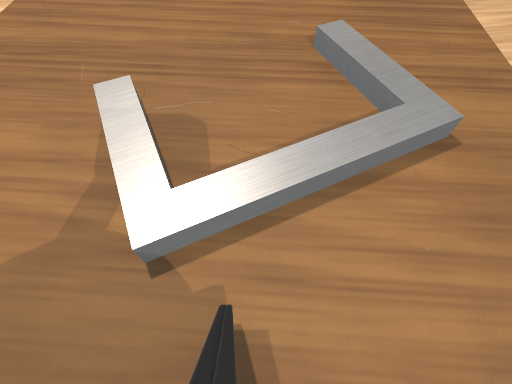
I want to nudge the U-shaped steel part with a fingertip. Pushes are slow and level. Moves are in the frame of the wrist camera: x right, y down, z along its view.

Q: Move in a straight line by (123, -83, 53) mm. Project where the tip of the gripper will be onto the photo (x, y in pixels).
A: (476, 107)

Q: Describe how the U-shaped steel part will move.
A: It slides along with almost no turn.

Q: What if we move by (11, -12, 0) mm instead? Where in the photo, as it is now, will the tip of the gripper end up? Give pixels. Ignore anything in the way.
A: (261, 276)

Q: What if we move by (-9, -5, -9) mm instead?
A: (193, 309)

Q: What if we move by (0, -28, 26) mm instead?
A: (233, 218)
